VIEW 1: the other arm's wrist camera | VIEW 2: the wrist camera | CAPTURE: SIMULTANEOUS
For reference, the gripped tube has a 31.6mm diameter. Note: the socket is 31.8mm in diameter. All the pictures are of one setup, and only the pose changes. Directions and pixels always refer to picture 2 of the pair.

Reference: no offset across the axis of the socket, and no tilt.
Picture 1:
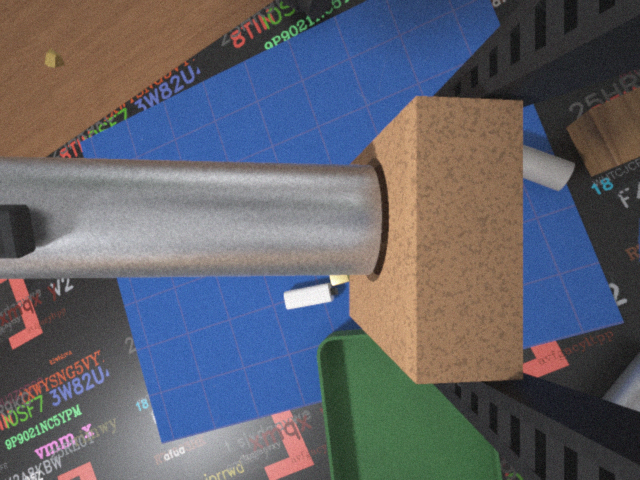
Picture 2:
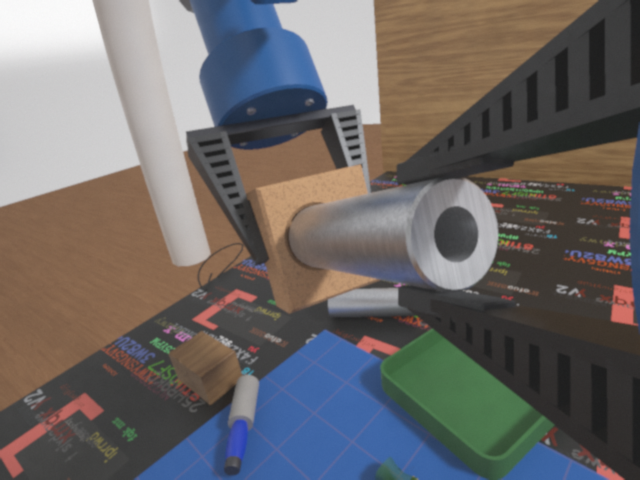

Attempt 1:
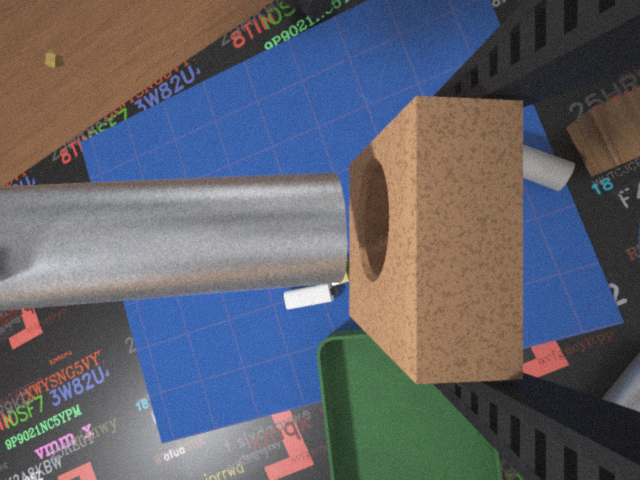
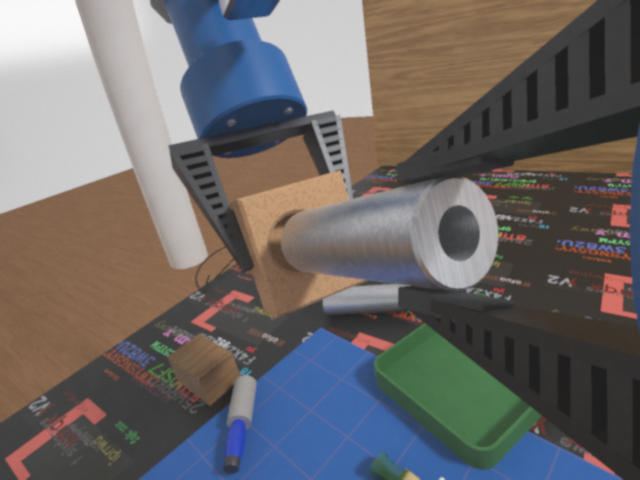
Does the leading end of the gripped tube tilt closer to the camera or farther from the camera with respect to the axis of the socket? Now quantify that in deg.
closer, 3°
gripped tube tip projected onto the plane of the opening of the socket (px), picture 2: (303, 241)
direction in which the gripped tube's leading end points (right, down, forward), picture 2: [-0.43, 0.03, 0.90]
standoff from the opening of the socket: 10.4 mm

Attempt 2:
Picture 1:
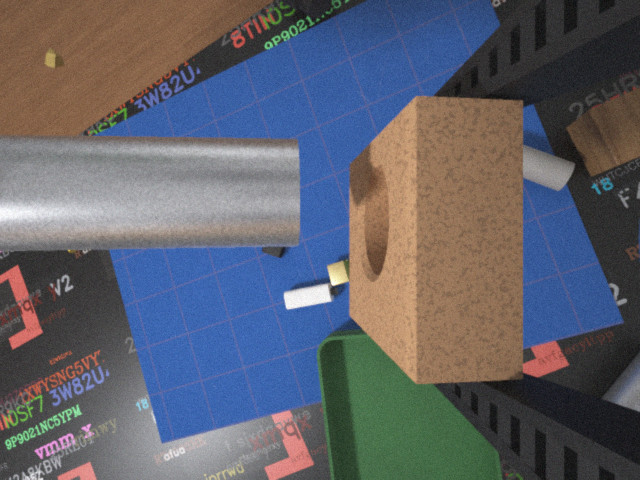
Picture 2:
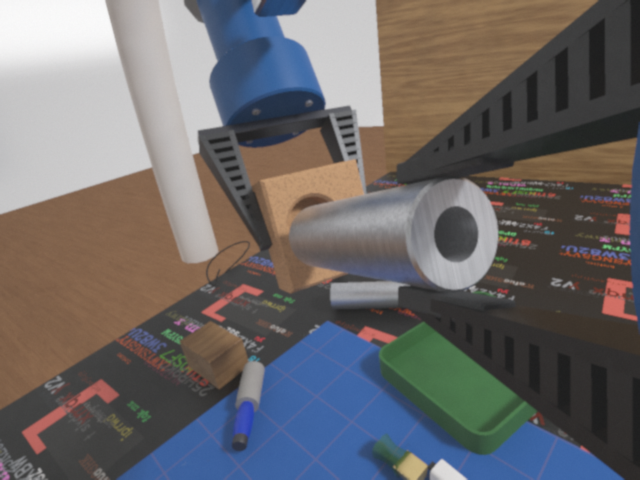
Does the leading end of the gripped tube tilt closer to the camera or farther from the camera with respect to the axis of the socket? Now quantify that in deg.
closer, 1°
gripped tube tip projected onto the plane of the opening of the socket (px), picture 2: (305, 236)
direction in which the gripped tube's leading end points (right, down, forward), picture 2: [-0.38, 0.00, 0.93]
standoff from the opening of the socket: 21.1 mm

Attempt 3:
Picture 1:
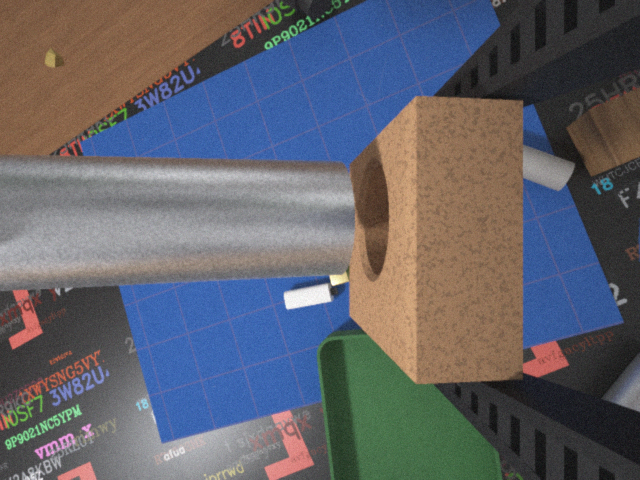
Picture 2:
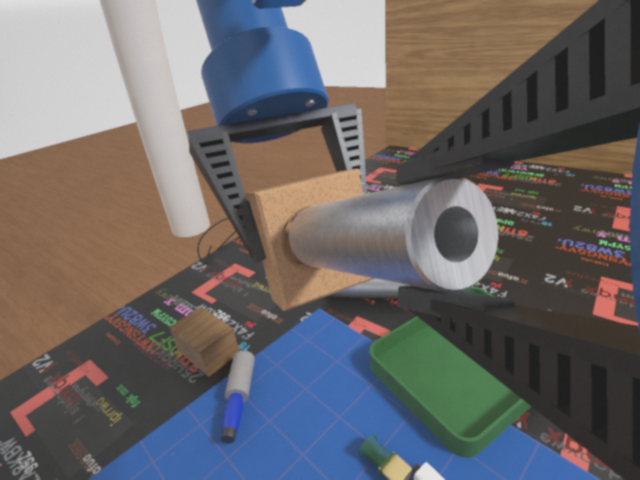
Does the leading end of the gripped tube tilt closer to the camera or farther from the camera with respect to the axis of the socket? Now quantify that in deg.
farther, 2°
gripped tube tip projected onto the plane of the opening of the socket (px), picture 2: (311, 234)
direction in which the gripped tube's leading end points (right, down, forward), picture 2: [-0.38, 0.00, 0.93]
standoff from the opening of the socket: 10.2 mm

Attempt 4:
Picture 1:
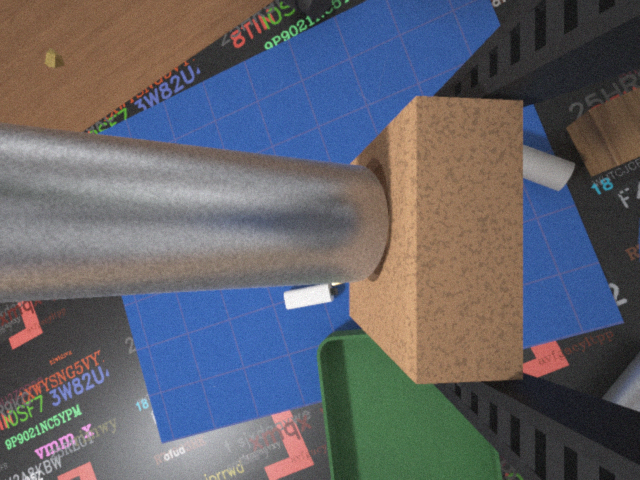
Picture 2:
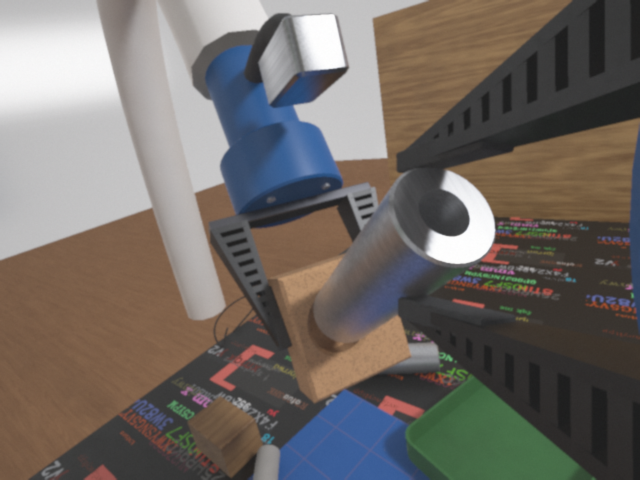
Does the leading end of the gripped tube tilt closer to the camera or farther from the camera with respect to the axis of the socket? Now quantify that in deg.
farther, 12°
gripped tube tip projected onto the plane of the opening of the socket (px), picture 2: (338, 309)
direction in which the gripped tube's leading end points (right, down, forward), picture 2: [-0.22, 0.44, 0.87]
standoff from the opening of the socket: 6.9 mm

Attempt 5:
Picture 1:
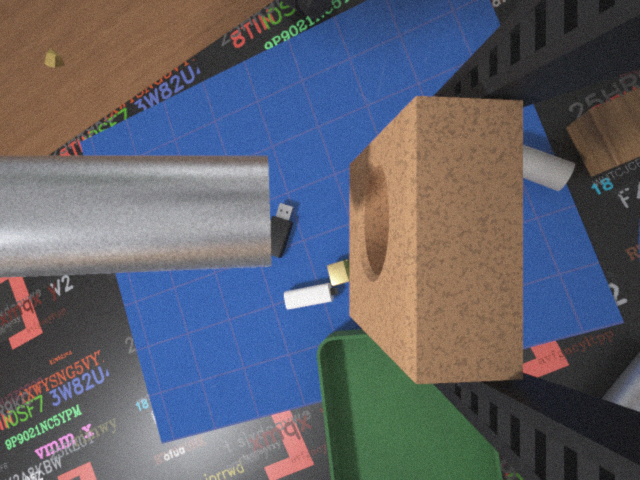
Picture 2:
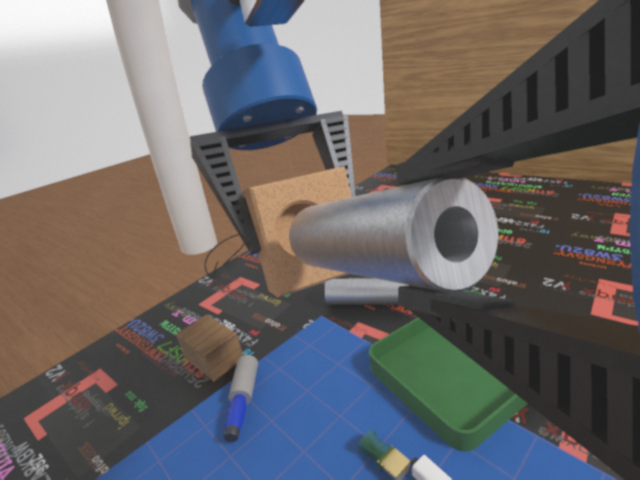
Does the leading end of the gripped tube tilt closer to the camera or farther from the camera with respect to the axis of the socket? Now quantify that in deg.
closer, 1°
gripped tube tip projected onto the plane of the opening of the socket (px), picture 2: (300, 235)
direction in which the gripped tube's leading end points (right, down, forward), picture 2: [-0.38, 0.00, 0.93]
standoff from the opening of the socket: 29.2 mm
